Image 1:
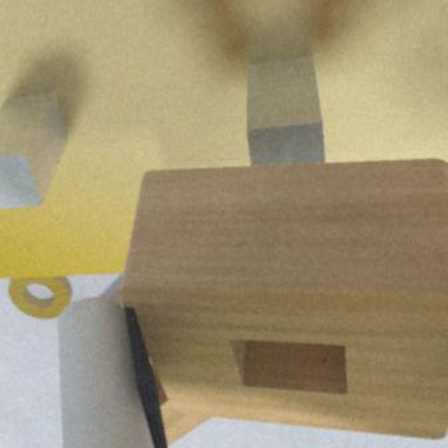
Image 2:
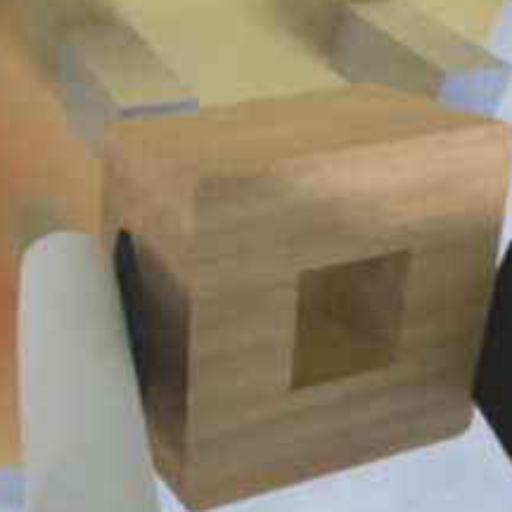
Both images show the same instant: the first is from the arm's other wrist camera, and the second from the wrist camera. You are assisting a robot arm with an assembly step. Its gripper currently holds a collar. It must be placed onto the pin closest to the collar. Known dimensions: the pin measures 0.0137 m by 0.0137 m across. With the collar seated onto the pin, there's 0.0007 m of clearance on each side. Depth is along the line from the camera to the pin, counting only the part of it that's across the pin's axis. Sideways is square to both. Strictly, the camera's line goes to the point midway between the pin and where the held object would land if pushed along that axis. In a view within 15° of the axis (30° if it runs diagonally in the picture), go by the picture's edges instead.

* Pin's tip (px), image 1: (286, 156)
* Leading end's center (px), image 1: (293, 247)
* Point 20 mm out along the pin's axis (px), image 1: (290, 217)
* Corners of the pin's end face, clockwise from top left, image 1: (246, 130), (322, 121), (326, 182), (253, 188)
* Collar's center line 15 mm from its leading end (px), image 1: (290, 329)
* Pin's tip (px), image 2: (154, 141)
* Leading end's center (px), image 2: (239, 248)
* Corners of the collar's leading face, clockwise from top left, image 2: (99, 121), (379, 80), (352, 351), (100, 414)
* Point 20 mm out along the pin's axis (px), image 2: (211, 213)
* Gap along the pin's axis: 28 mm
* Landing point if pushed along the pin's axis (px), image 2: (154, 140)
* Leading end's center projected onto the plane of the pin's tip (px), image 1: (287, 156)

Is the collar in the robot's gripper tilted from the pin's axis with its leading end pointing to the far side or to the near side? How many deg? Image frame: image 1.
15 degrees to the near side

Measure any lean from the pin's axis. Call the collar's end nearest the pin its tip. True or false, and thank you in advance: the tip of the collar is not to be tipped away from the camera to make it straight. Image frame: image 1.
False

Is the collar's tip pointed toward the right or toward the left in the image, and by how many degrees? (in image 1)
Toward the right, 4°

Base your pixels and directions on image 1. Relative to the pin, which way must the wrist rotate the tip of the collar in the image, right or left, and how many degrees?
Left, 4 degrees
